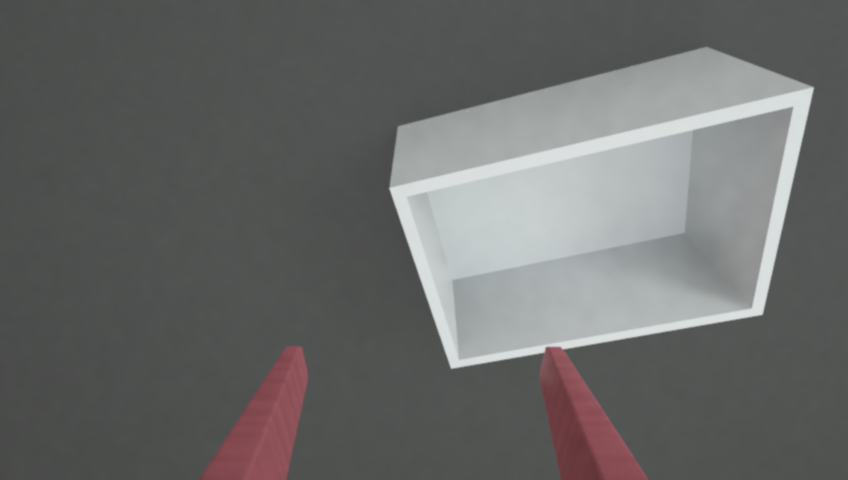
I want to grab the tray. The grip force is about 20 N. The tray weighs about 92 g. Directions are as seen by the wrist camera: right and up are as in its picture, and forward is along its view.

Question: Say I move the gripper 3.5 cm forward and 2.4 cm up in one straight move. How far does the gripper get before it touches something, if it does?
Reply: All the way

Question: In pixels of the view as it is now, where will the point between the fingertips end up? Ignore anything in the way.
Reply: [423, 258]
